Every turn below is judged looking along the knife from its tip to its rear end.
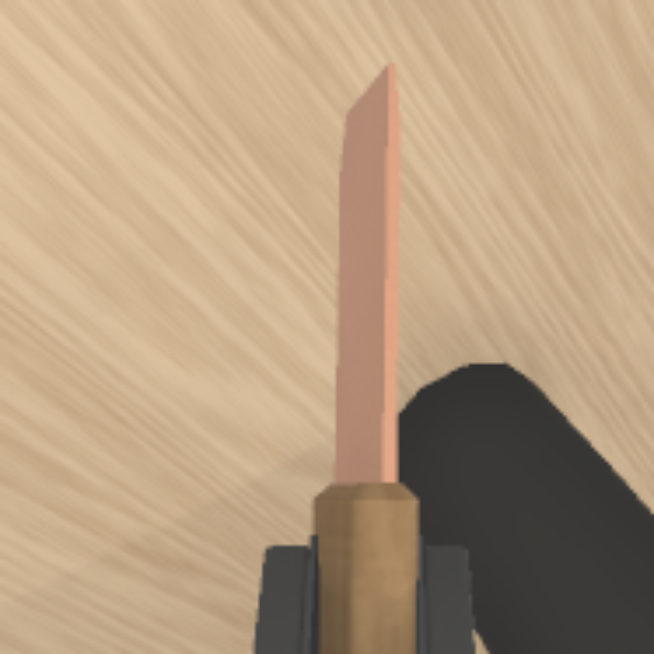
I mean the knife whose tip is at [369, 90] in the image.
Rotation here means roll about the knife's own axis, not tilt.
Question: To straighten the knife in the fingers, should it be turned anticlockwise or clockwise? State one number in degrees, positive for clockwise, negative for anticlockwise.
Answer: 18

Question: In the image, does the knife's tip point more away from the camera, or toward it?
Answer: Away

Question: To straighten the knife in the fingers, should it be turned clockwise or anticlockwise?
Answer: Clockwise
